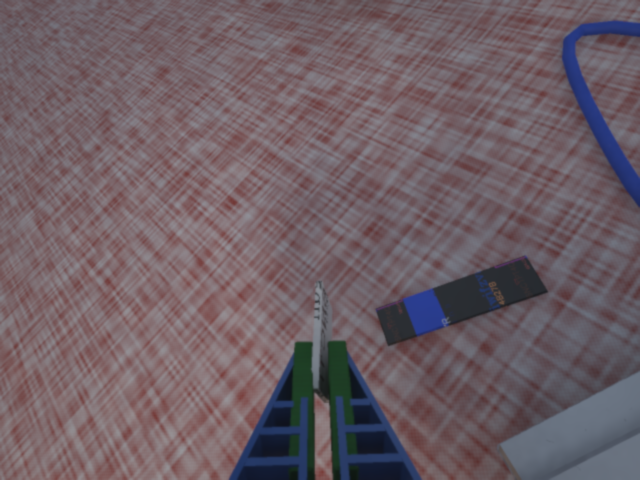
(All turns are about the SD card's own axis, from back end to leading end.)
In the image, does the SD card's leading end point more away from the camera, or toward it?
away

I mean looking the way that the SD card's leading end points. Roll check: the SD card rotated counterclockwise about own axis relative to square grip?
yes

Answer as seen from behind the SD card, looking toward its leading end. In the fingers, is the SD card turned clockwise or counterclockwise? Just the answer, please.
counterclockwise

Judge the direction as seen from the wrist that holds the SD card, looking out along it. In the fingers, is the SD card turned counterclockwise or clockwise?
counterclockwise
